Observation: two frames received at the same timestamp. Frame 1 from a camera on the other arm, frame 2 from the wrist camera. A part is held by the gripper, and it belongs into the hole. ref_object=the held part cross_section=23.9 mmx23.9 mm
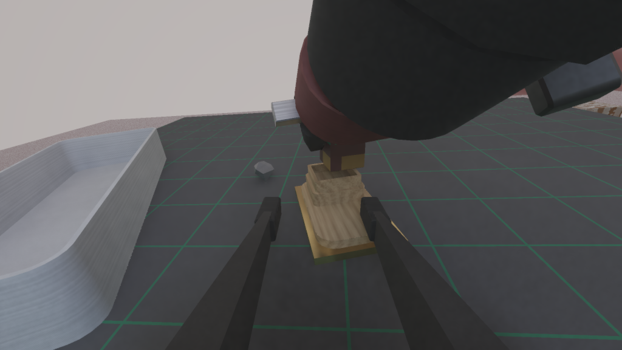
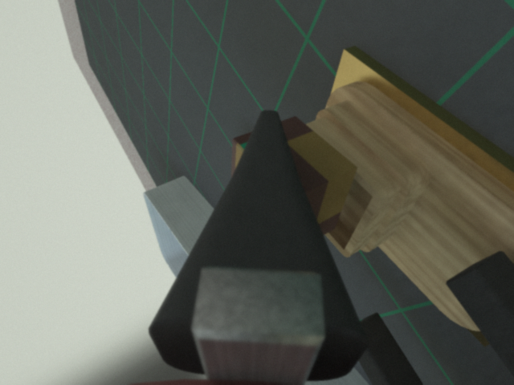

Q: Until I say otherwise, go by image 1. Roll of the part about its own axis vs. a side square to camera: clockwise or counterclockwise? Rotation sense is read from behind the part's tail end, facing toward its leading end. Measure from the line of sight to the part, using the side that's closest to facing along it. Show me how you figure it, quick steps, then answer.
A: Across its leading end, its midline runs from [324, 165] to [356, 161]
Square to the camera, that would run from [324, 163] to [358, 163]
So it's rolled about 21° counterclockwise
Answer: counterclockwise
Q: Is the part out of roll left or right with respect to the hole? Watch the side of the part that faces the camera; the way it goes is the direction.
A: right
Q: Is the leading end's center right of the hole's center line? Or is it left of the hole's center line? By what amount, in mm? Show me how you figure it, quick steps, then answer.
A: Leading end at [341, 163], hole at [332, 170]
Gap along the axis ≈ 2.6 mm
Pushed straight in, it lands at [341, 166]
Its miss has a component of 8.3 px right
Scale that way ≈ 1.43 px/mm
Offset = 8.3 / 1.43 = 5.8 mm
Answer: 5.8 mm right
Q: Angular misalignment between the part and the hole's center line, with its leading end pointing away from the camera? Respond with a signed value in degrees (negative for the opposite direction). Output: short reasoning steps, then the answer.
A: If it were straight, the part would be seen about 67° from end-on
It's seen about 68° from end-on
Its tail end leans 68 - 67 = 1° farther from the camera, so its leading end points closer to the camera
Answer: -1
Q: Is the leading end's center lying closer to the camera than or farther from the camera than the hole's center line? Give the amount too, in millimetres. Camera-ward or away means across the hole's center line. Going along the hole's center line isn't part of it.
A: 5.3 mm farther
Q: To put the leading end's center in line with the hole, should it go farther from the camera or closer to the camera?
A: closer
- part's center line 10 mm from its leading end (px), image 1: [341, 149]
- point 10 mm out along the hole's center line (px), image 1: [332, 156]
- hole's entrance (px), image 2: [325, 193]
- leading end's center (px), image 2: [316, 173]
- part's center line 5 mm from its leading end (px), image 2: [302, 179]
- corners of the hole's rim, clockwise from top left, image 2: [306, 133], [372, 196], [344, 250], [291, 191]
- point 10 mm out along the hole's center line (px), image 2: [299, 207]
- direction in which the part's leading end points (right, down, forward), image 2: [0.82, -0.37, 0.44]
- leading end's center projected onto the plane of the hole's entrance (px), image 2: [323, 169]
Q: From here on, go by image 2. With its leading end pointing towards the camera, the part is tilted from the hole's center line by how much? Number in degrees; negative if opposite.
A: -2
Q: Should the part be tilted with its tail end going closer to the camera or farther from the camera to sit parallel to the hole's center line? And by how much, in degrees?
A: 2° farther
